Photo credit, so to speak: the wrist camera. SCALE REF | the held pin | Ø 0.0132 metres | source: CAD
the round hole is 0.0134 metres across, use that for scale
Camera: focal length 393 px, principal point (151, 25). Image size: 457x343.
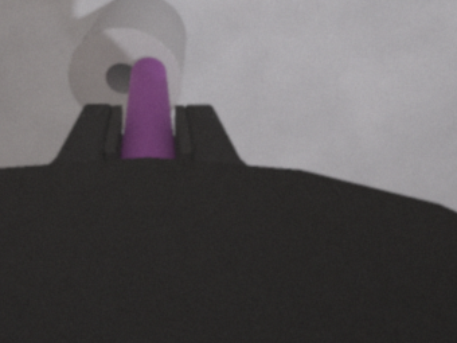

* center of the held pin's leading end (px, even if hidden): (148, 73)
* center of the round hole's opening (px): (122, 78)
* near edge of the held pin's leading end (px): (153, 59)
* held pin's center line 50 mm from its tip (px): (148, 146)
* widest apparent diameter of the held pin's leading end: 31 px
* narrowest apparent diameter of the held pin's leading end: 29 px
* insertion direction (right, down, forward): [0.12, -0.37, 0.92]
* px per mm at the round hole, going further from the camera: 2.3
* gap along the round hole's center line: 0.12 cm
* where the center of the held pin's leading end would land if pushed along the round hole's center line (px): (149, 71)
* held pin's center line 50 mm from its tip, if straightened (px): (123, 168)
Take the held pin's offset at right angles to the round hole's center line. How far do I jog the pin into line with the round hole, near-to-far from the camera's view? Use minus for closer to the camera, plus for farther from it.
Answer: +6.5 mm
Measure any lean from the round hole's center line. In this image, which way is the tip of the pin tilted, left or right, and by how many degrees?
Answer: Left, 5 degrees
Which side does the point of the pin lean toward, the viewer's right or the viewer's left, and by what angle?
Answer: The viewer's left, 5°
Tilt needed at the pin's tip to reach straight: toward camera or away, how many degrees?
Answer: Toward, 10°
